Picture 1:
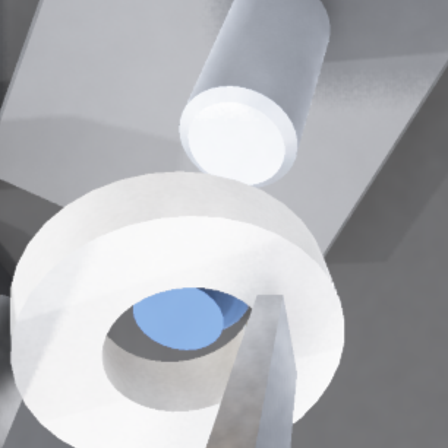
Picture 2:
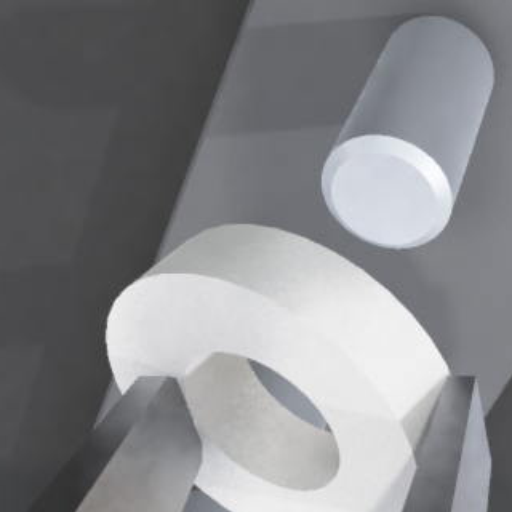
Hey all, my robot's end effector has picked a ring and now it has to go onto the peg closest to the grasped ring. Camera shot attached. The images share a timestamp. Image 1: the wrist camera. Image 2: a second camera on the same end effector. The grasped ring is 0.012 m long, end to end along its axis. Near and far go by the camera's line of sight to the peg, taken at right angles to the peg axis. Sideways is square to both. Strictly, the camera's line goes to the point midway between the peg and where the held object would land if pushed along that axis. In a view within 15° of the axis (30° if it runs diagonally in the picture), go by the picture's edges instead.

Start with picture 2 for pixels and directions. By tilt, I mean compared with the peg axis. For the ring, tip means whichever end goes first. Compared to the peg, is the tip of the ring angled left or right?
Right.
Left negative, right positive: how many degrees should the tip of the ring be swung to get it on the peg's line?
-17°
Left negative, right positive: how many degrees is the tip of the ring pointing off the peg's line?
17°
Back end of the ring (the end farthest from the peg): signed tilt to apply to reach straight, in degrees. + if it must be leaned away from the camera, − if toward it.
-10°
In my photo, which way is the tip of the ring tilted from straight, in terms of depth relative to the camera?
Toward the camera
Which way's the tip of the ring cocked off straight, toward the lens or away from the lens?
Toward
